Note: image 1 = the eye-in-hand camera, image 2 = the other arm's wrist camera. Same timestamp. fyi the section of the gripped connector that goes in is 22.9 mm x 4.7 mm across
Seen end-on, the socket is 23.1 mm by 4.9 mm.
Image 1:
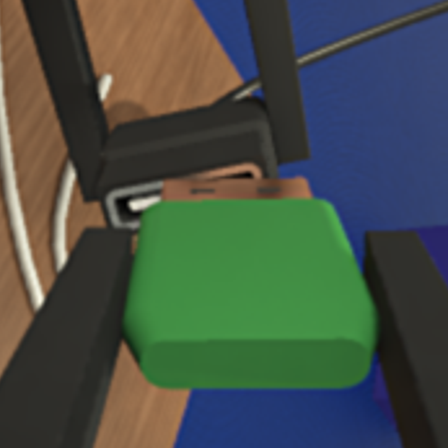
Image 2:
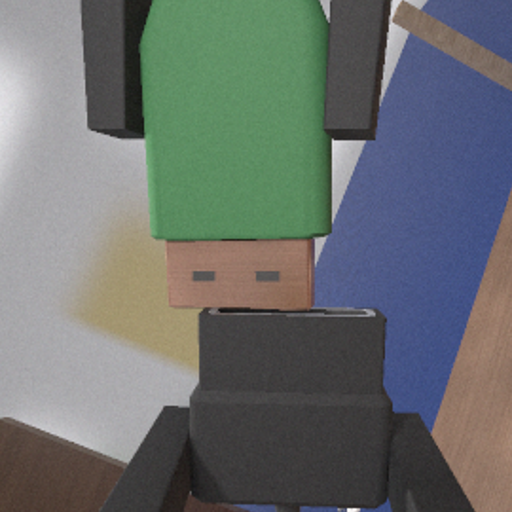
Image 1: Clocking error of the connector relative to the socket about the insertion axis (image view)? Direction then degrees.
CW 12 deg
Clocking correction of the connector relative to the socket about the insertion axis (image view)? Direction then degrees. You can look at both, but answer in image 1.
CCW 12 deg
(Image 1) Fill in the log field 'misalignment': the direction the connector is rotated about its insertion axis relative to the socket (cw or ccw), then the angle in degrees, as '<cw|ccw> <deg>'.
cw 12
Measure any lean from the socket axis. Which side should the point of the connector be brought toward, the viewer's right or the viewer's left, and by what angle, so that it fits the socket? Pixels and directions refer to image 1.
The viewer's right, 2°
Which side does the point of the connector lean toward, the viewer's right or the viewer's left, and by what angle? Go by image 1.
The viewer's left, 2°
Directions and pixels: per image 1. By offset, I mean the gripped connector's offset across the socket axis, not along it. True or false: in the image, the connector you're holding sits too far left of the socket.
False
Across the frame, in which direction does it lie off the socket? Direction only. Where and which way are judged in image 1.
right
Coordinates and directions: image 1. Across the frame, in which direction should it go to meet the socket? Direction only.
left
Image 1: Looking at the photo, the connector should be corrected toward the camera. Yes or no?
No
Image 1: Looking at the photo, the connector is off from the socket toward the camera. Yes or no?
Yes
